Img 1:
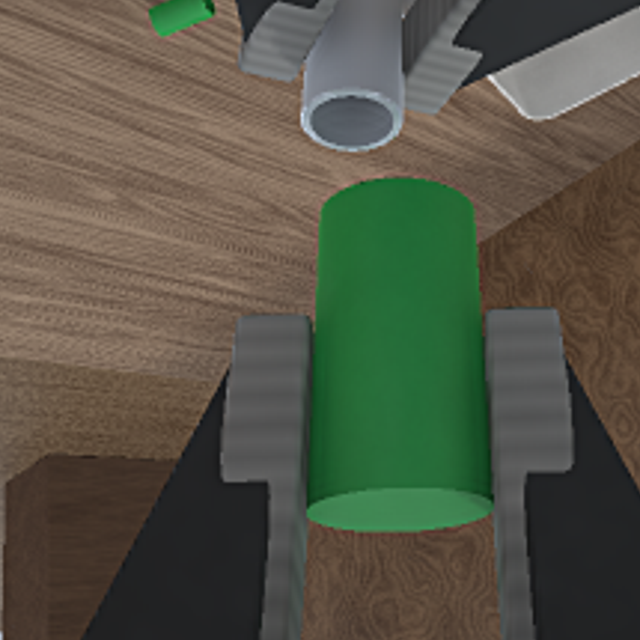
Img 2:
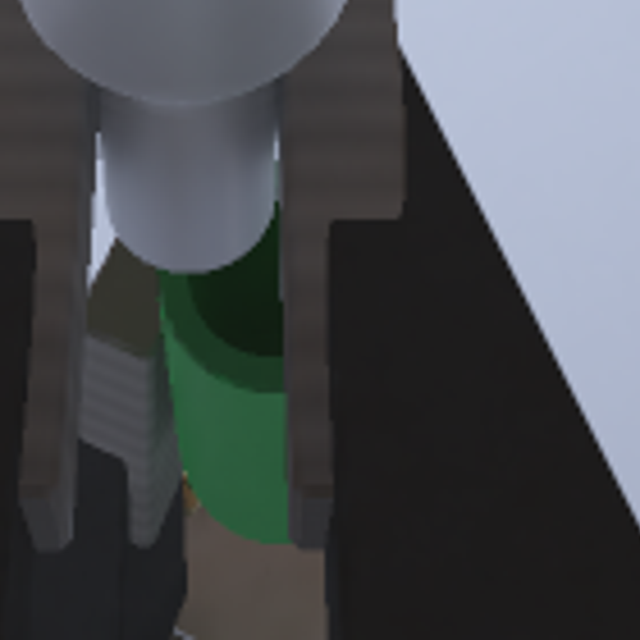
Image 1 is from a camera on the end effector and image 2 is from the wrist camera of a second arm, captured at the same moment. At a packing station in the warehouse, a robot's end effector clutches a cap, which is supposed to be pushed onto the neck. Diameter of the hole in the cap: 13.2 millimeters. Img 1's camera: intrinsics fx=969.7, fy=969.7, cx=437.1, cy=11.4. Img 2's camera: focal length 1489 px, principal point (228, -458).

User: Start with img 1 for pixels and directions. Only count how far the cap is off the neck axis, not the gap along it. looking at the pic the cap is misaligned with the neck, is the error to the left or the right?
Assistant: to the right

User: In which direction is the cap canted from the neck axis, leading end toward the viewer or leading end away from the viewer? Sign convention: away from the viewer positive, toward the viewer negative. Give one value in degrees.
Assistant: -5

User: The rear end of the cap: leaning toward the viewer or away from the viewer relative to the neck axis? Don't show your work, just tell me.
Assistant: Away

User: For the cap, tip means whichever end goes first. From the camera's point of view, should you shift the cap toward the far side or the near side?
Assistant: The near side
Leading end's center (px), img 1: (397, 214)
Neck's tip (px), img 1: (351, 122)
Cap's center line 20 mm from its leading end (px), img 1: (399, 390)
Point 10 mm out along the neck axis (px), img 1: (349, 191)
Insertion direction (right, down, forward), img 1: [-0.03, -0.72, 0.69]
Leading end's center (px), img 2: (271, 267)
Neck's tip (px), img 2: (190, 191)
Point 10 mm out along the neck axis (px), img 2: (192, 266)
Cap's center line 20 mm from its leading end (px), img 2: (275, 377)
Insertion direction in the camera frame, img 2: [0.00, -0.82, -0.57]
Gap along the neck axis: 11 mm
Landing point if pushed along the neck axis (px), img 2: (274, 183)
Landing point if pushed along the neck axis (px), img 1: (397, 135)

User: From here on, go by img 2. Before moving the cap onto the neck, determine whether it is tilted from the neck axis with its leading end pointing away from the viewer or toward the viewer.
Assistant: Toward
